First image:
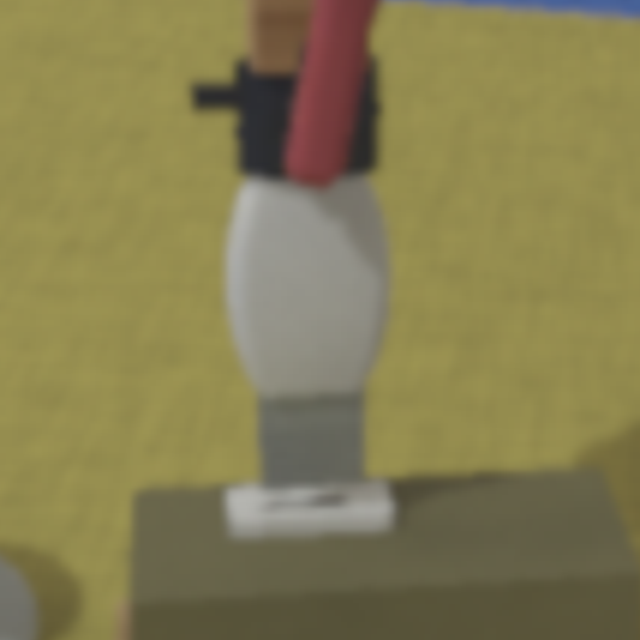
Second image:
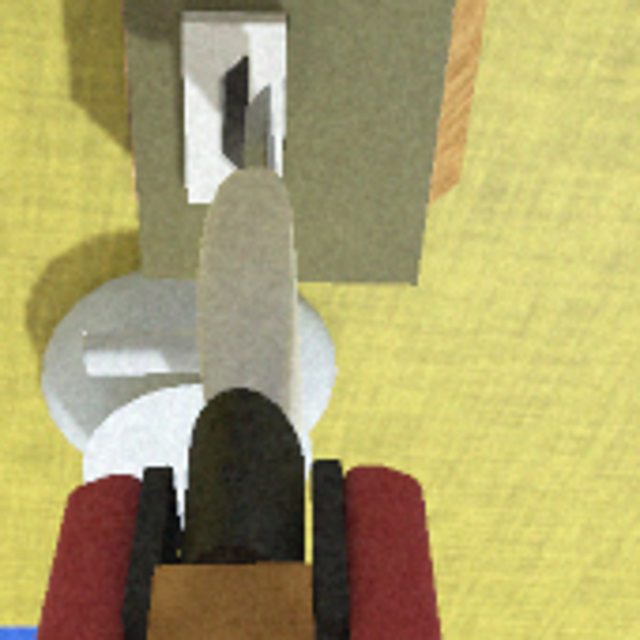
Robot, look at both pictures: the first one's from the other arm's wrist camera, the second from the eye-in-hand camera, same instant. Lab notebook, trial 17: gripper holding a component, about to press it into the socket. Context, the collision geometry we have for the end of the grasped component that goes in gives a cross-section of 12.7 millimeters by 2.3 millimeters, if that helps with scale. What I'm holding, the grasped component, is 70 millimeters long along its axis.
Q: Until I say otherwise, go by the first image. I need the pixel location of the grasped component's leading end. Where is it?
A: [311, 484]

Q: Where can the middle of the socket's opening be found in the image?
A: [309, 501]

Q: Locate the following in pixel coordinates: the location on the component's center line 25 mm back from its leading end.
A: [309, 292]

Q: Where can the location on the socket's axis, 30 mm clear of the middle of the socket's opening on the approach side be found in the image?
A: [308, 272]

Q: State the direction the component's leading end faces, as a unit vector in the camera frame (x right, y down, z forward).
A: [-0.06, 0.94, 0.35]

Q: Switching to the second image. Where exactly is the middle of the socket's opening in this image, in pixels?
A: [234, 119]

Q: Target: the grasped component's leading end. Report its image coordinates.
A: [261, 141]

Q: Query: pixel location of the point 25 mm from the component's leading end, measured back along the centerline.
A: [253, 325]

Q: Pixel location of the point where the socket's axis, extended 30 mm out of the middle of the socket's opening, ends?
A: [219, 337]

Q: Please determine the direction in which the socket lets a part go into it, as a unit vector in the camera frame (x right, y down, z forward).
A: [0.04, -0.72, 0.69]

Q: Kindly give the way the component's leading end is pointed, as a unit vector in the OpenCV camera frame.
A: [0.04, -0.72, 0.69]

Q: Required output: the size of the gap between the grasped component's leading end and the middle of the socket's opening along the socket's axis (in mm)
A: 3.5

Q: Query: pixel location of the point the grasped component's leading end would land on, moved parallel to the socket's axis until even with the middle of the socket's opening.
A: [262, 119]

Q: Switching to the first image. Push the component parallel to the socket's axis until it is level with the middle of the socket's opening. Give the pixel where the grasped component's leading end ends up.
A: [311, 510]

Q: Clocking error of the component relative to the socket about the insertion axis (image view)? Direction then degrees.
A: CCW 5 deg

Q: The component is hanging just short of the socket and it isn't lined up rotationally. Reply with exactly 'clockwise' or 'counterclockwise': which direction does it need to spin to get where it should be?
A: clockwise

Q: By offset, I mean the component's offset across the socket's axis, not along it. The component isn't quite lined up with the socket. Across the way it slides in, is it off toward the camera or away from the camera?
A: toward

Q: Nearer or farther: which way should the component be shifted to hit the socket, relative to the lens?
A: Farther

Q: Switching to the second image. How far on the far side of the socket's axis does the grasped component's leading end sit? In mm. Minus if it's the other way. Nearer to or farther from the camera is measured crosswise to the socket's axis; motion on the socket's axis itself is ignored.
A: -0.1
